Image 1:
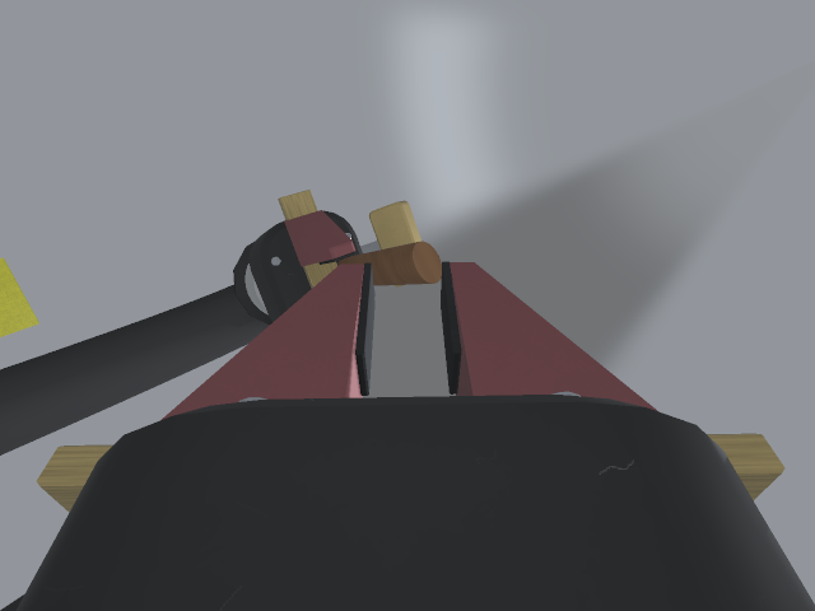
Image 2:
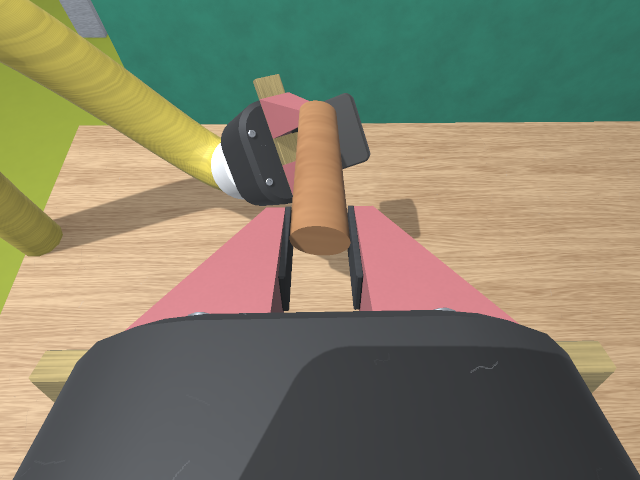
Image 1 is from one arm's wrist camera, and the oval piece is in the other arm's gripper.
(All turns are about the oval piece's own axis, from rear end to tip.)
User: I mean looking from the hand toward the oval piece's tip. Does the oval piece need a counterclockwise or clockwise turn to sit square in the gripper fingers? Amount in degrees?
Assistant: 10° counterclockwise
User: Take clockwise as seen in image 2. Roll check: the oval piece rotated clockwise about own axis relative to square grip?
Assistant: yes
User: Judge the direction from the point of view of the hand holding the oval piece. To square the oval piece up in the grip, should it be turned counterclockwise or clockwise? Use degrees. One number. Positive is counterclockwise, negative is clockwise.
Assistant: +10
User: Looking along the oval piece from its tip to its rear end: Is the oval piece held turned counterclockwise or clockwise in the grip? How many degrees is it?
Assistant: 10° counterclockwise
